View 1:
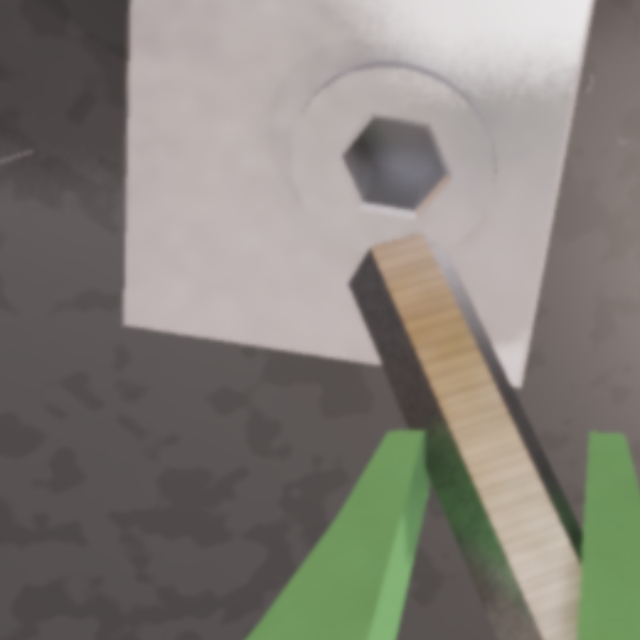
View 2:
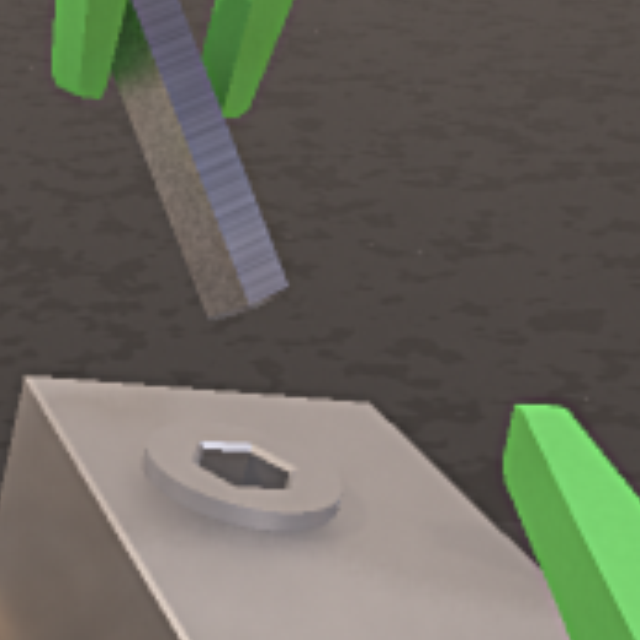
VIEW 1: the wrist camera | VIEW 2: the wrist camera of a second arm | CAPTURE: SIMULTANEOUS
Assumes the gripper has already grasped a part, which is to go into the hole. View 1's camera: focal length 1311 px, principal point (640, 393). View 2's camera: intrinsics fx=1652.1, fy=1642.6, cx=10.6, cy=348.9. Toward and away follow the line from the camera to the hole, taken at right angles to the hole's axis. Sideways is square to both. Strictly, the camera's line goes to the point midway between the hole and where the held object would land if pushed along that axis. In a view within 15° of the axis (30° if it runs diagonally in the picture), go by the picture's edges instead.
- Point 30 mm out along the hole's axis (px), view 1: (352, 293)
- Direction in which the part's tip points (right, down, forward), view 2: [0.37, 0.92, 0.11]
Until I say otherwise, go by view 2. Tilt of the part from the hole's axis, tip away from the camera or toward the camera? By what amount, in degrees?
Toward, 7.8°
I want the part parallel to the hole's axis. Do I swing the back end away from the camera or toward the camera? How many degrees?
Toward, 7.8°
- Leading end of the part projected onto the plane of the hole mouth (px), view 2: (211, 450)
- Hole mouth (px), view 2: (244, 464)
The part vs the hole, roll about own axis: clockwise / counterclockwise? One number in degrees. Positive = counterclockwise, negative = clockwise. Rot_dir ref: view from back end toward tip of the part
12.8
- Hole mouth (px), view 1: (393, 167)
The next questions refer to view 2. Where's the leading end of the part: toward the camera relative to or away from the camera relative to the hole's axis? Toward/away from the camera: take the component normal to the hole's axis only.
Away
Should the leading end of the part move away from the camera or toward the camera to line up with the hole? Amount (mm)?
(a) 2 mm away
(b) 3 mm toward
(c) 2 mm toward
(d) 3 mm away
c
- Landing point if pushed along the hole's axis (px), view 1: (414, 199)
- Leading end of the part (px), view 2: (248, 304)
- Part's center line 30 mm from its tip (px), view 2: (139, 23)
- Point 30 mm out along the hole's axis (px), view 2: (317, 187)
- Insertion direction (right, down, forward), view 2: [-0.18, 0.92, 0.35]
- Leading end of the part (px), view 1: (397, 264)
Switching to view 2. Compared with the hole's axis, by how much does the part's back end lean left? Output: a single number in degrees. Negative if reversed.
34.7
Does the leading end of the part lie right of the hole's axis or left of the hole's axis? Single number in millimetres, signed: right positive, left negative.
-4
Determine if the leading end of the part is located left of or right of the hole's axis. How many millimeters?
Left, 4 mm
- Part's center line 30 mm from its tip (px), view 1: (518, 534)
